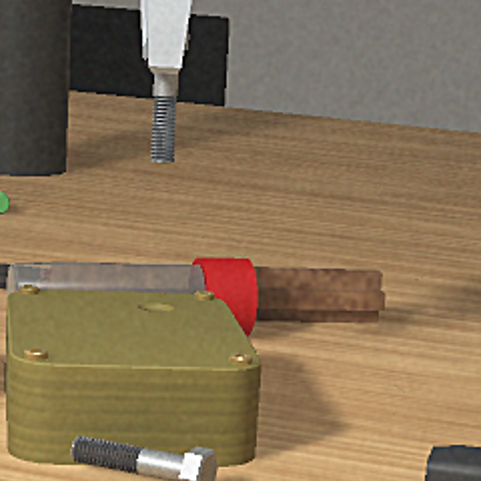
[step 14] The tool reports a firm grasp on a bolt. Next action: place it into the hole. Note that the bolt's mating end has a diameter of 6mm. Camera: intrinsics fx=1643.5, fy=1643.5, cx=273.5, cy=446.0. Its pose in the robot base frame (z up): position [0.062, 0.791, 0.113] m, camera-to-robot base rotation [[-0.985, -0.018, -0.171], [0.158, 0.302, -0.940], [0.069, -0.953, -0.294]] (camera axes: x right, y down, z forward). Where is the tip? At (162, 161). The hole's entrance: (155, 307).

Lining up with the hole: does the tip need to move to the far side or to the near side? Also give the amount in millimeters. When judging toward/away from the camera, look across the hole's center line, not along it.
Can't tell exactly from this view: probably between 9 mm to the near side and 2 mm to the far side. A closer look or another angle would help.
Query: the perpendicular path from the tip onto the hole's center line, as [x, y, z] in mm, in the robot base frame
[-0.2, -0.1, 0.0]
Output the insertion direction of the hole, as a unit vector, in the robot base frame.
[0.00, 0.00, -1.00]
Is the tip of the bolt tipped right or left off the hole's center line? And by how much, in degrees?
0 degrees
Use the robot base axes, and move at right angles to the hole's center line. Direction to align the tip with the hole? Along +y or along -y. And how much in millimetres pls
0 mm
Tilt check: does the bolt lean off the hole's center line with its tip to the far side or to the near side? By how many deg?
0 degrees
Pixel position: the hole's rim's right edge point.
(170, 308)
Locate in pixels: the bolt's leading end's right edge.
(174, 162)
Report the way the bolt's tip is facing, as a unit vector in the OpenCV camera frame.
[-0.07, 0.95, 0.29]
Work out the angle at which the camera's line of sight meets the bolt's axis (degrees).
83 degrees
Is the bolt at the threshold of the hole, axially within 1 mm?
no
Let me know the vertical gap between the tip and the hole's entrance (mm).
36 mm
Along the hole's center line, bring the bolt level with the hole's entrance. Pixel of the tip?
(155, 307)
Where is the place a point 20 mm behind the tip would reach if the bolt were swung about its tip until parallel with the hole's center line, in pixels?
(166, 77)
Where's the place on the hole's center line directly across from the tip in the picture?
(163, 161)
